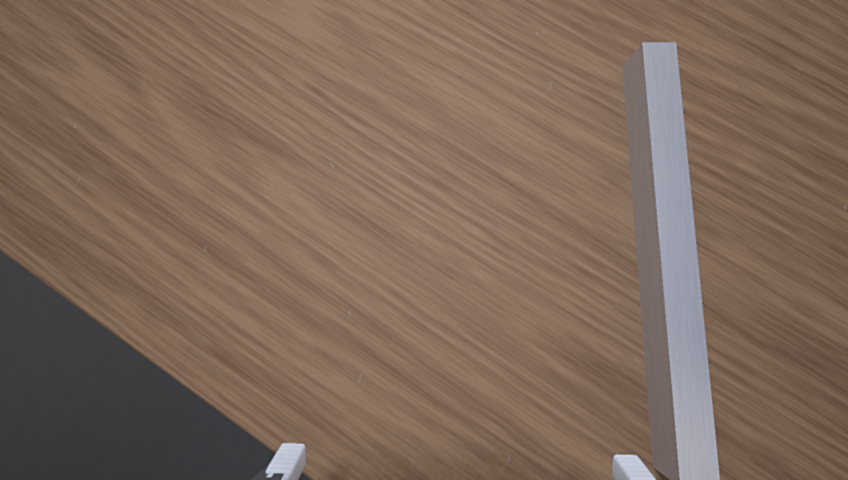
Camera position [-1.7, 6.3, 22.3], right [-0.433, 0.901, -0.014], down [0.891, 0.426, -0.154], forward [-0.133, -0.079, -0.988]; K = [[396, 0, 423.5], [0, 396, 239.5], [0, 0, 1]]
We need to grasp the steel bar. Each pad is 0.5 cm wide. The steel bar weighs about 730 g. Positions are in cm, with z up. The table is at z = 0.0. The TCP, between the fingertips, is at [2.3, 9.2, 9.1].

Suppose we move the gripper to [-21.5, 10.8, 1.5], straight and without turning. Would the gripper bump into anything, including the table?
No.

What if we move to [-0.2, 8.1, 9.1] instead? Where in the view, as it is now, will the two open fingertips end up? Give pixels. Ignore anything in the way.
[313, 364] and [609, 373]

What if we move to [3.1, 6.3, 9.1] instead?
[214, 436] and [516, 446]

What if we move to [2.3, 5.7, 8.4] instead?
[221, 398] and [504, 407]

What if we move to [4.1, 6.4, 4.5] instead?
[259, 424] and [483, 431]

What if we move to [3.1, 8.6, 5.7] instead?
[308, 433] and [550, 441]

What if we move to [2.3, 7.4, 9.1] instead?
[256, 428] and [558, 438]

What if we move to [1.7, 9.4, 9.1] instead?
[319, 438] and [624, 449]

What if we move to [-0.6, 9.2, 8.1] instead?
[353, 363] and [630, 371]
